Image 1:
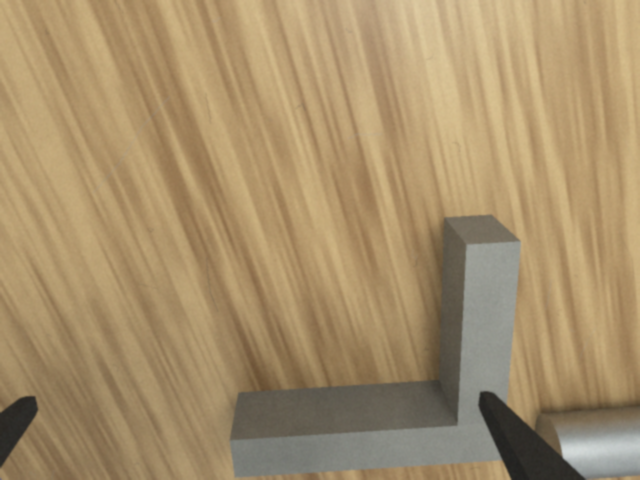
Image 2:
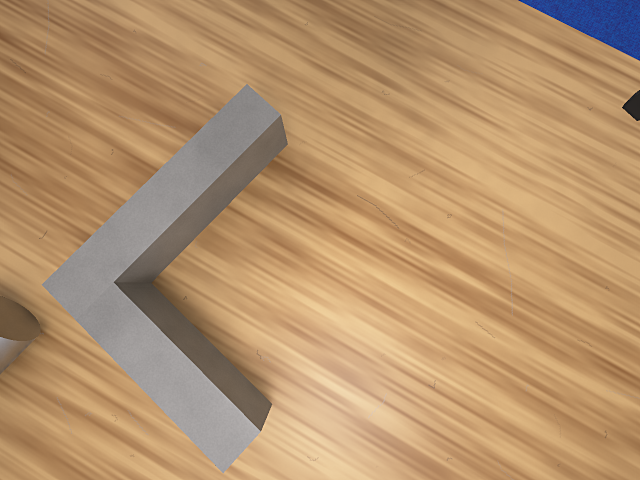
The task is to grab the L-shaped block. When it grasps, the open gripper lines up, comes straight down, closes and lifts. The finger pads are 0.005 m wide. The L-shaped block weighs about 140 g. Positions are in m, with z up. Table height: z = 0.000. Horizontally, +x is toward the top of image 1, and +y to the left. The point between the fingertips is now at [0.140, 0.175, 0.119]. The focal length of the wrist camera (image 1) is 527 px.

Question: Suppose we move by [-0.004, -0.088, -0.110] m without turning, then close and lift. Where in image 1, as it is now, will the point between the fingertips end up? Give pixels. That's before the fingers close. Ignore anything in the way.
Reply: [478, 246]

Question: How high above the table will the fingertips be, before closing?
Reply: 0.009 m

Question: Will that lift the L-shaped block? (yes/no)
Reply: yes

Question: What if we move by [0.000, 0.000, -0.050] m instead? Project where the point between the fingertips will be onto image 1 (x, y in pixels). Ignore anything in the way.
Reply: [272, 304]

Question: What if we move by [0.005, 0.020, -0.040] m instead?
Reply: [205, 306]
